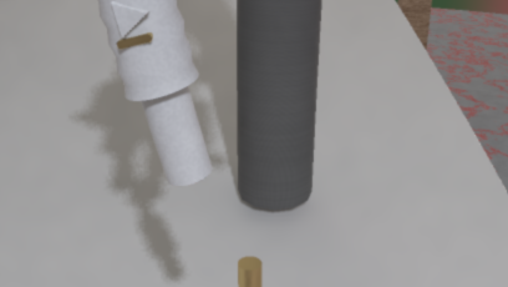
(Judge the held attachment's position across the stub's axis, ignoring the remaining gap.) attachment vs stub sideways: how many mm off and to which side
11.7 mm, left
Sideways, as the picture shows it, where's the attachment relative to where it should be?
Too far left
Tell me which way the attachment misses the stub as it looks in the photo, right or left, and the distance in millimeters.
Left, 11.7 millimeters
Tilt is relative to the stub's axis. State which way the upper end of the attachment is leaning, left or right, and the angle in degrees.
Left, 13 degrees
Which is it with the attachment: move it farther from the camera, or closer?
Move it closer to the camera, 5.1 mm.
